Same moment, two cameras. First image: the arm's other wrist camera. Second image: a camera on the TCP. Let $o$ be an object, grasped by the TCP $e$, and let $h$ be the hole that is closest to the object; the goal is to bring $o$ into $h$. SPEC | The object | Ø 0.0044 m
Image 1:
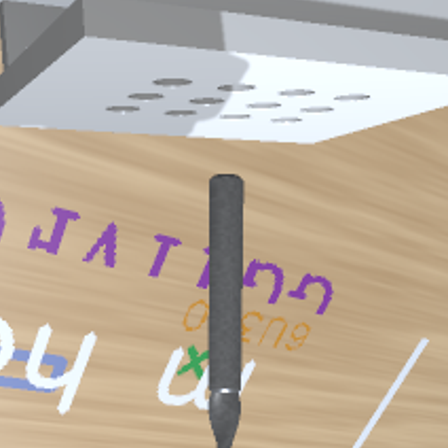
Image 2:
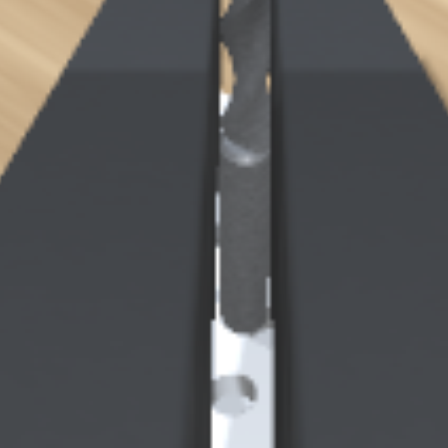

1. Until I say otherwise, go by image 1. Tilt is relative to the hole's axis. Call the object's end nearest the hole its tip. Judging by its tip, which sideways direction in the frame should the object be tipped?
Left
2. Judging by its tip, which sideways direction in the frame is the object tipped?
Right
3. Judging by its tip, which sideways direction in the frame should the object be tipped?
Left
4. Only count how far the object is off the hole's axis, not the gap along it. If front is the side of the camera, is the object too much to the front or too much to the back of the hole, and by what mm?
Too much to the back, 1.6 mm.
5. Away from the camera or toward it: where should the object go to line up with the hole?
Toward it
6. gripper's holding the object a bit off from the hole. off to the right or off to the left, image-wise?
to the left
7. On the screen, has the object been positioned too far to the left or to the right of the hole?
It has been positioned too far to the left.
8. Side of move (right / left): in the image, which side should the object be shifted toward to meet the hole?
Right
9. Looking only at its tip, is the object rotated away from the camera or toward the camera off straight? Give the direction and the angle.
Away from the camera, 6.5°
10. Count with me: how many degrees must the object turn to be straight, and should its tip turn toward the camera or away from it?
6.5 degrees, toward the camera.
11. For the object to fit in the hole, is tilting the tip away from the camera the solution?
No
